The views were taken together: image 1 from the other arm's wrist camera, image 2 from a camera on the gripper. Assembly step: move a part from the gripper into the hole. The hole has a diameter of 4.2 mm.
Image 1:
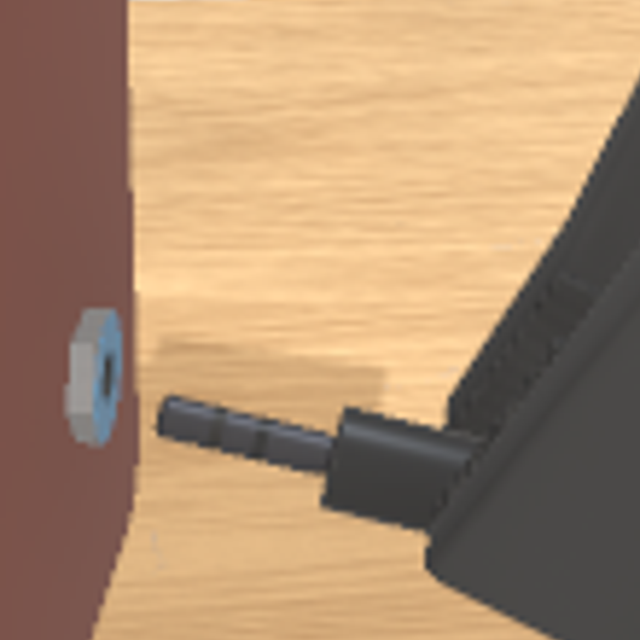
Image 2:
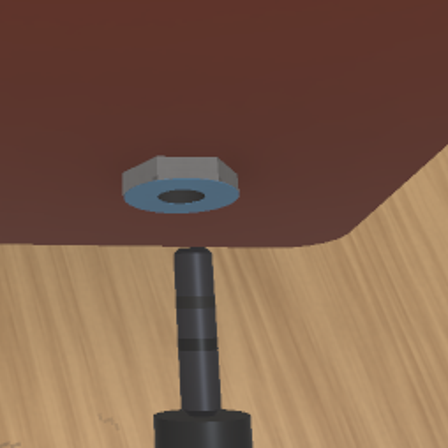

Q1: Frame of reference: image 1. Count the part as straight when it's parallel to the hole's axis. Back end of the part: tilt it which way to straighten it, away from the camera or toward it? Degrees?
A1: Toward the camera, 8°
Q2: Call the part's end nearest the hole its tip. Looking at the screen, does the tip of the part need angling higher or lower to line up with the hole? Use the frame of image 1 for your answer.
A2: Lower
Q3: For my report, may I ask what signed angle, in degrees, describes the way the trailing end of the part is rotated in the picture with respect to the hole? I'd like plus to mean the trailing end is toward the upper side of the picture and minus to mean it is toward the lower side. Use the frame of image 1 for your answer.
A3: -9°
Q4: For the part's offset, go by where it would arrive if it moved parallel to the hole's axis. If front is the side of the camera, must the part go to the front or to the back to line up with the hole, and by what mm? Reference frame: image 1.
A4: To the front, 3.2 mm.
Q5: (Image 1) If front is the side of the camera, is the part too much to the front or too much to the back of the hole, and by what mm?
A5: Too much to the back, 3.2 mm.
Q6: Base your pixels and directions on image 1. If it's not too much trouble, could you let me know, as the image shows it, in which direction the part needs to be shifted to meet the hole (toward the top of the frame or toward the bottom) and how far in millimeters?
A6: Toward the top of the frame, 2.4 mm
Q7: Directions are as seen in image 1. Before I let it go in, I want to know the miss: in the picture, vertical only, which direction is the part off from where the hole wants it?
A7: Down
